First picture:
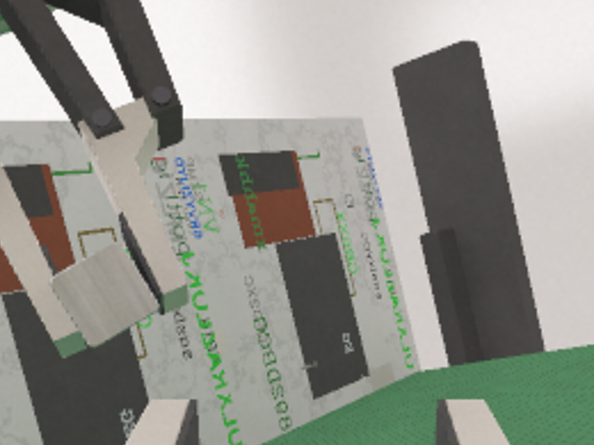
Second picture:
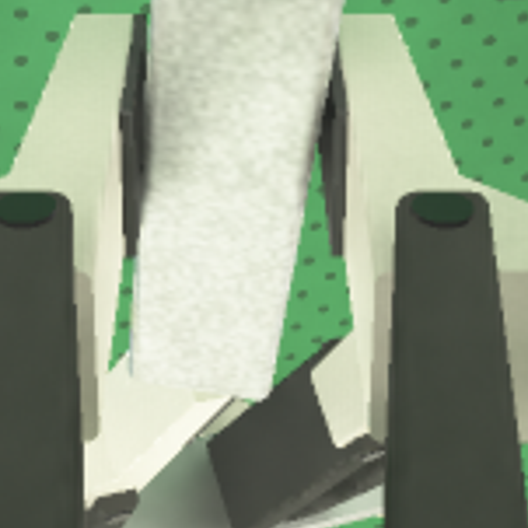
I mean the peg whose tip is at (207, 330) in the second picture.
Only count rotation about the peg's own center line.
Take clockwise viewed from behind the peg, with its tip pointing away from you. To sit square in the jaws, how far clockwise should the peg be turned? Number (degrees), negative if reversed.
-8
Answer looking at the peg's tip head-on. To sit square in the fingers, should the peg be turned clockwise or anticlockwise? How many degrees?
clockwise, 8°
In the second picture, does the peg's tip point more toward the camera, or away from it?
away
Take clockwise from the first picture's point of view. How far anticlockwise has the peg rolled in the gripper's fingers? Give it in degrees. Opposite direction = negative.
+8
